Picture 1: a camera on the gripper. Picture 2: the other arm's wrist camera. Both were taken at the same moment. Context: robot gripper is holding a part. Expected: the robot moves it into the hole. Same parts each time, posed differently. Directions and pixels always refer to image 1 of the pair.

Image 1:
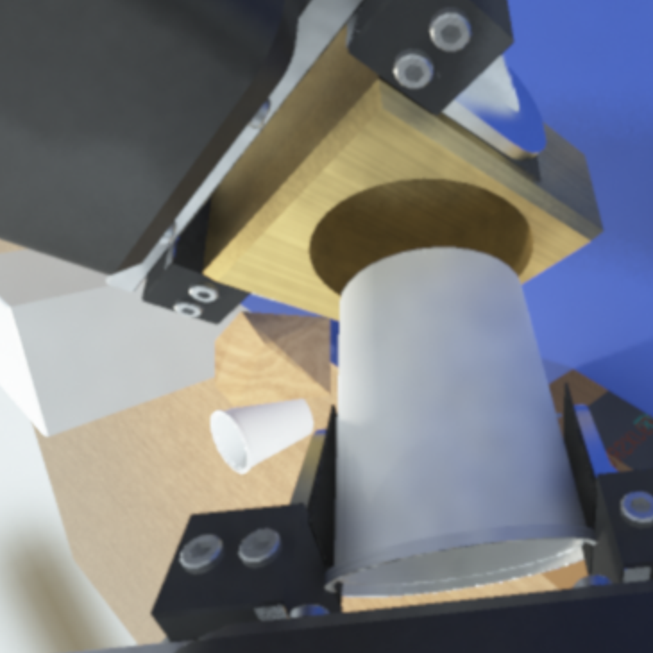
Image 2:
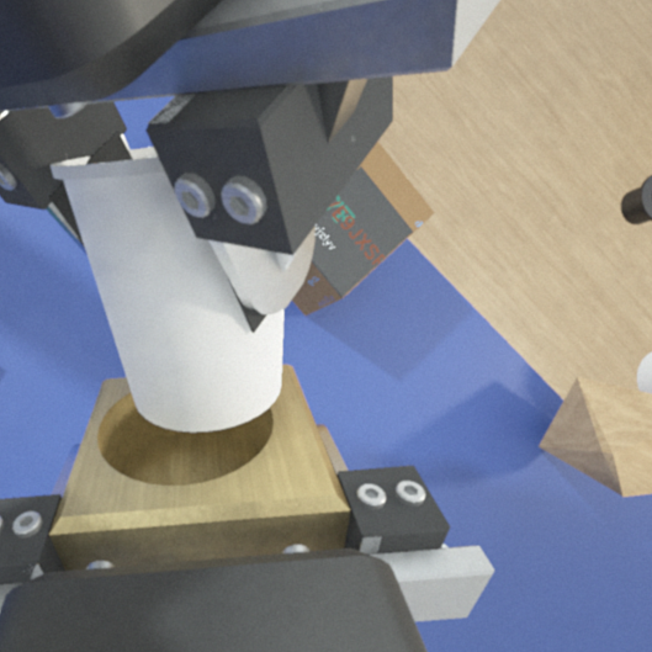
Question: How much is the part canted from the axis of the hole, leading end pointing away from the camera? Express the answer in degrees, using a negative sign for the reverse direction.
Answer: +1
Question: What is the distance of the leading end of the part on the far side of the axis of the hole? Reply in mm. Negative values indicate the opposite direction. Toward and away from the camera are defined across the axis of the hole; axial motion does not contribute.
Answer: +9.5
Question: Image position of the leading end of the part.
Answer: x=433, y=304
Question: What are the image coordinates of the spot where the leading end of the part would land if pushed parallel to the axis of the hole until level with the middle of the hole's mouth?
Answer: x=431, y=282
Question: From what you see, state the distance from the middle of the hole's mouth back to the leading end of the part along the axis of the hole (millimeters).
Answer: 5.7

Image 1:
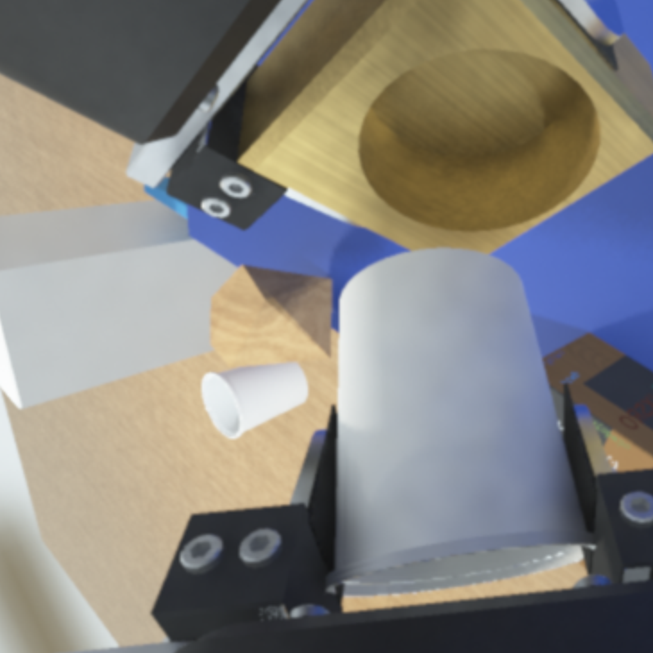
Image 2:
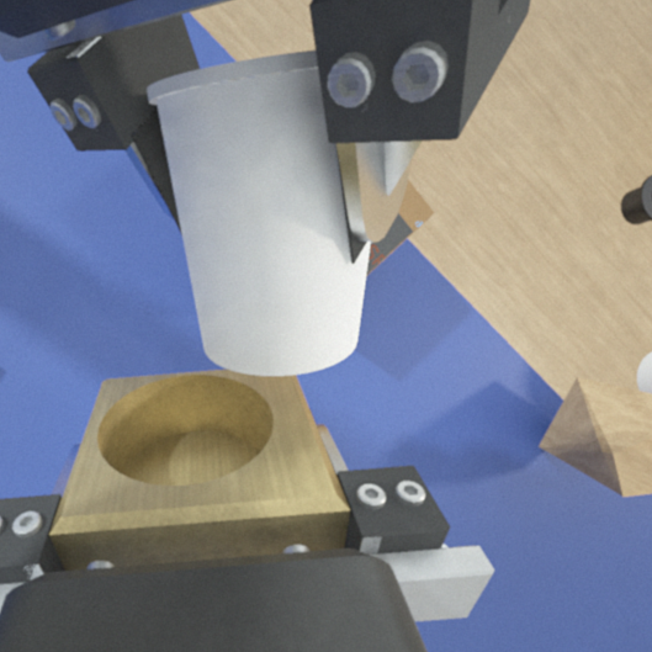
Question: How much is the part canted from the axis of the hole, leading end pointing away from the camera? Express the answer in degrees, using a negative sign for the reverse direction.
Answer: 0
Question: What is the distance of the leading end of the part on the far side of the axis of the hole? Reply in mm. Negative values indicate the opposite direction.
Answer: +25.1
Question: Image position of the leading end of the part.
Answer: x=433, y=303
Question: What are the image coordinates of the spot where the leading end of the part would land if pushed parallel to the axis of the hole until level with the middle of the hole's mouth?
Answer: x=429, y=241
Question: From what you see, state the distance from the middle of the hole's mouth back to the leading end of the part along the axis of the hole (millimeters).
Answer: 16.3

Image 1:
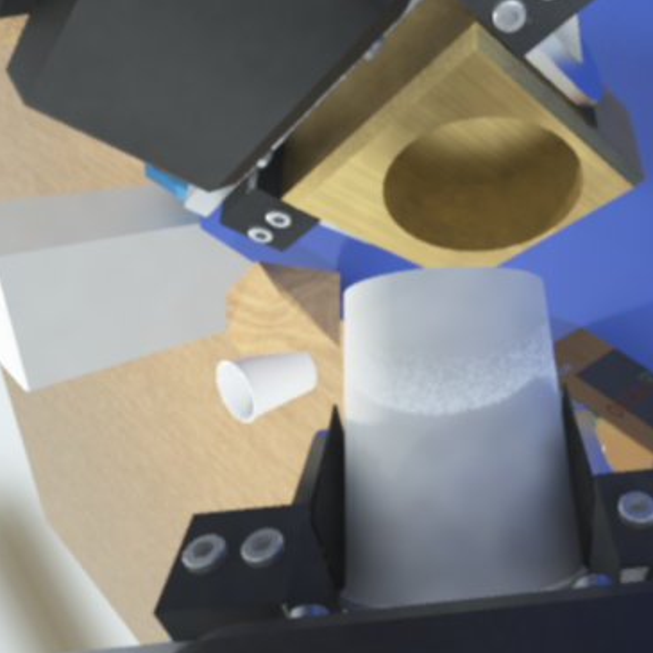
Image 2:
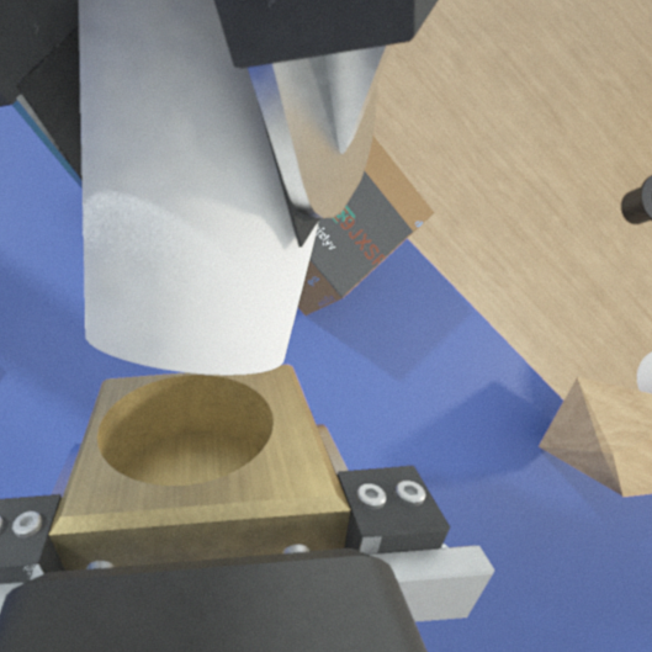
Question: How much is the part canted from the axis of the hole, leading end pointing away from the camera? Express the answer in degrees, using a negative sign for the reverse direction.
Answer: -18
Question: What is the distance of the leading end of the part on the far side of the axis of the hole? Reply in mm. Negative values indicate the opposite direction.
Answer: -6.1
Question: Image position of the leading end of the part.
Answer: x=445, y=292
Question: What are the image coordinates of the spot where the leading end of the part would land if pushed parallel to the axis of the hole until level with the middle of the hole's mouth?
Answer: x=437, y=180
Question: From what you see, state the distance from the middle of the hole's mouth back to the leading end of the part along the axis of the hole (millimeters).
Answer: 28.3
